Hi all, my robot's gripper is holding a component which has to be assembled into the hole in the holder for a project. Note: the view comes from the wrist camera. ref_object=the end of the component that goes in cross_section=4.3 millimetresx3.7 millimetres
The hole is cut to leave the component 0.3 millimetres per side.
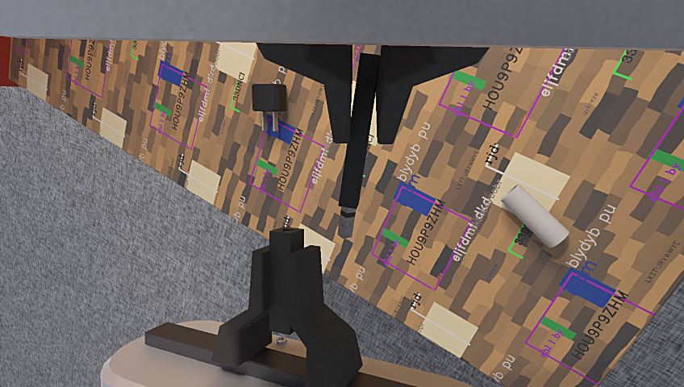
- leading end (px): (344, 237)
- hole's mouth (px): (287, 229)
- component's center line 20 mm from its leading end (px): (354, 167)
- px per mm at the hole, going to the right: 2.9
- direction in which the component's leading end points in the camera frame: [-0.14, 0.98, 0.15]
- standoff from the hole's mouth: 4.0 mm
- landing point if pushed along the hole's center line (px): (343, 251)
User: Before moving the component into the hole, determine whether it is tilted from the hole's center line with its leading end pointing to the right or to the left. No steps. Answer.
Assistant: left
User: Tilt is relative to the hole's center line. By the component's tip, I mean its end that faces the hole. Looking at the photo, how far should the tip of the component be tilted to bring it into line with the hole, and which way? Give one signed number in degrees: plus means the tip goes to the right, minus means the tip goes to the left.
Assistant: 7°
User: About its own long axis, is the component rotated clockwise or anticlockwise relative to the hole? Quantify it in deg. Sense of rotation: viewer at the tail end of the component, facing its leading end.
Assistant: Unclear from this view: somewhere between 6° anticlockwise and 38° anticlockwise. I'd look again from closer, or from another side.
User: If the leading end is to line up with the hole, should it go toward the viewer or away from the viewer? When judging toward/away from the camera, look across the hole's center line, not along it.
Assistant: away
